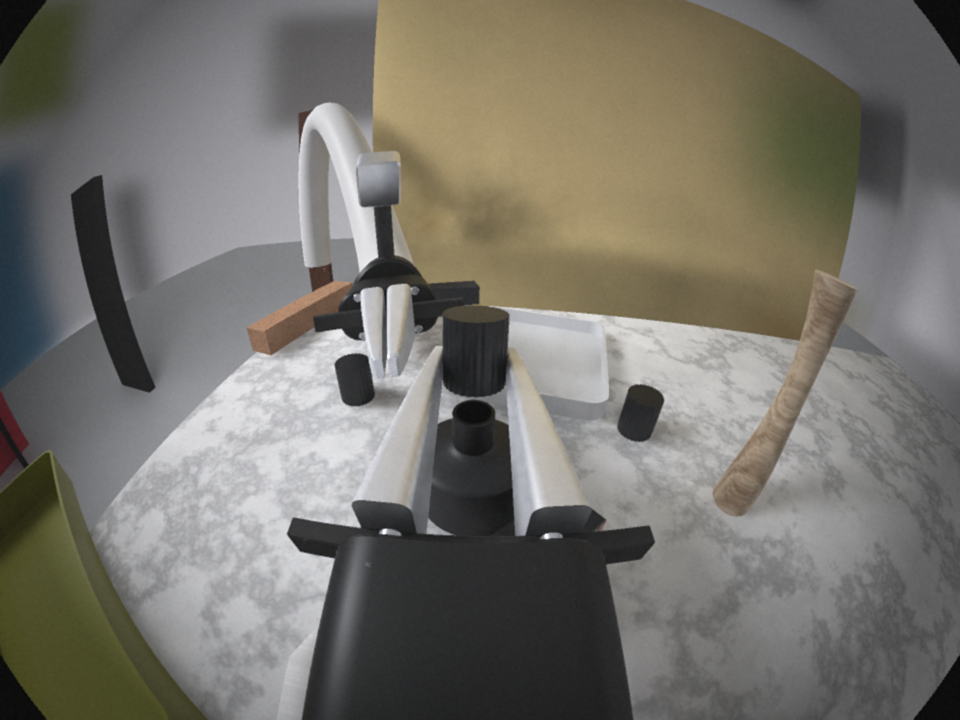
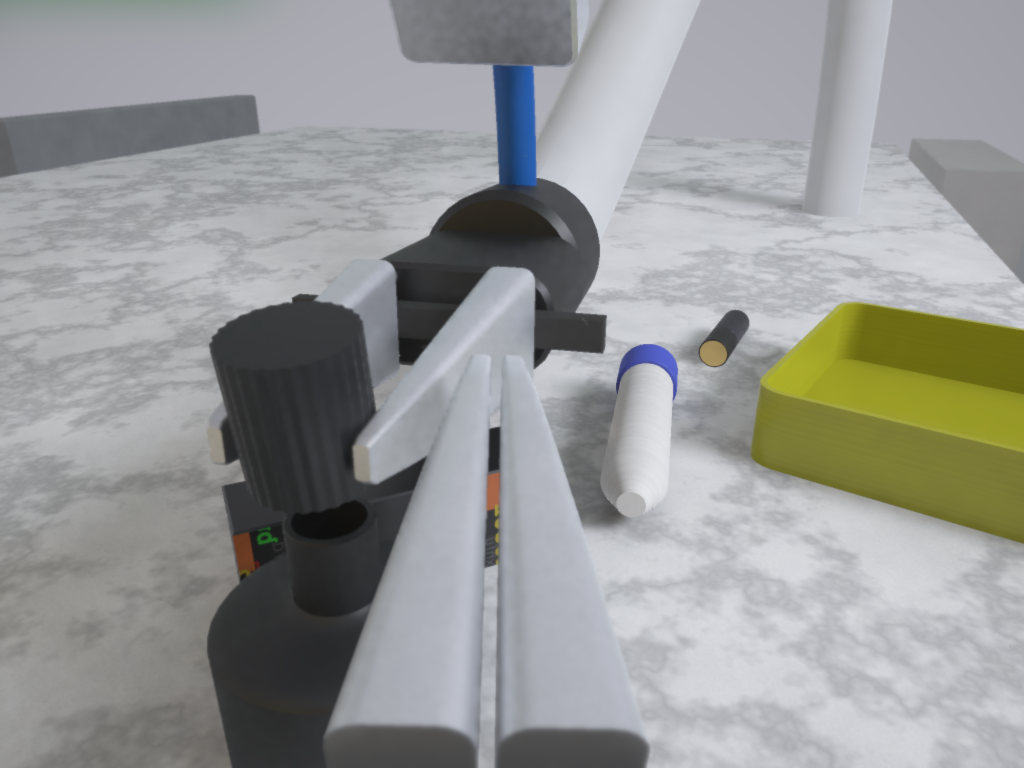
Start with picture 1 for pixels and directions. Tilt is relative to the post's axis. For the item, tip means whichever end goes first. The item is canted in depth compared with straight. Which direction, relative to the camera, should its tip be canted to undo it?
Away from the camera

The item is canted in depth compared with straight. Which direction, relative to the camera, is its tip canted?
Toward the camera

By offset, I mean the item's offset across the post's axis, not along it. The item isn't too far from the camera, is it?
Yes, it is.

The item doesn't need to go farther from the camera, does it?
No, it doesn't.
